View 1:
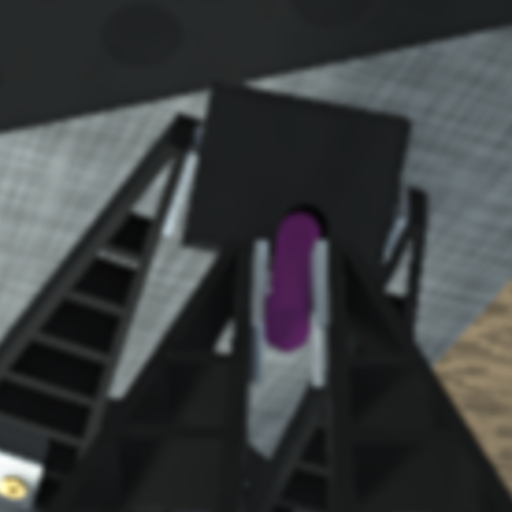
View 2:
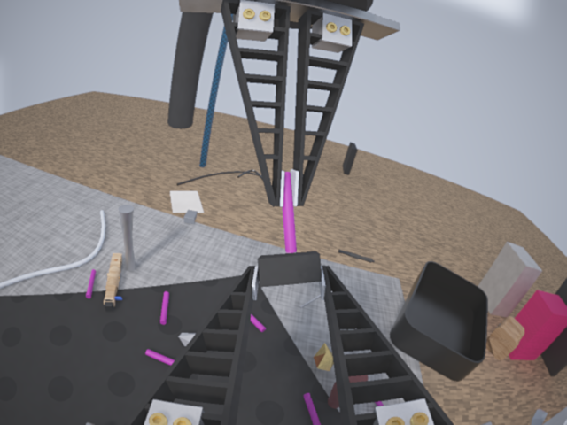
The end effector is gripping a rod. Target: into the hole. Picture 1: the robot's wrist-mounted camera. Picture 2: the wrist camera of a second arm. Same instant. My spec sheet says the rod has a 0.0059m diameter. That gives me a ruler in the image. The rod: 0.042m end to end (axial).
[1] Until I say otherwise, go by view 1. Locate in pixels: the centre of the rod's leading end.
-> (299, 232)

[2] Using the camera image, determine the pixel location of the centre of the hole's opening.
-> (305, 226)

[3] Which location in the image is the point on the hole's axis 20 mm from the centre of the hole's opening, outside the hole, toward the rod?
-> (306, 248)

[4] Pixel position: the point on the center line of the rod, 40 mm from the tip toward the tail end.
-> (287, 323)

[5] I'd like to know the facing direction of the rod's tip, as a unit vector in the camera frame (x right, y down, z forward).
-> [0.02, -0.11, 0.99]

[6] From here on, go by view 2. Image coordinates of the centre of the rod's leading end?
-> (291, 252)

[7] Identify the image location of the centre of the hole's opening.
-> (292, 252)

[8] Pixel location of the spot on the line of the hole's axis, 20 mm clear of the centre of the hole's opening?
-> (289, 215)

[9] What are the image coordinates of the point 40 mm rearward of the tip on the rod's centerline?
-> (285, 176)

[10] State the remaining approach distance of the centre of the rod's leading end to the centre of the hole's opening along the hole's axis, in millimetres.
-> 0.5 mm

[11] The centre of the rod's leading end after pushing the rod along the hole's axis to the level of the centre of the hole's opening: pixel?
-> (291, 253)

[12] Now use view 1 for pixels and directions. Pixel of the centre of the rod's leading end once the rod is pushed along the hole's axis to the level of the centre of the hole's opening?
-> (299, 232)

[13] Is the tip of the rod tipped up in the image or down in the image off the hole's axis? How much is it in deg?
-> Up, 7°

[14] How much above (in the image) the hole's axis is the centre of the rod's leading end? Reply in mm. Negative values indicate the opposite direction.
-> -0.9

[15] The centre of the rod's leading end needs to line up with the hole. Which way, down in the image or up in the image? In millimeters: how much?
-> Up, 0.9 mm
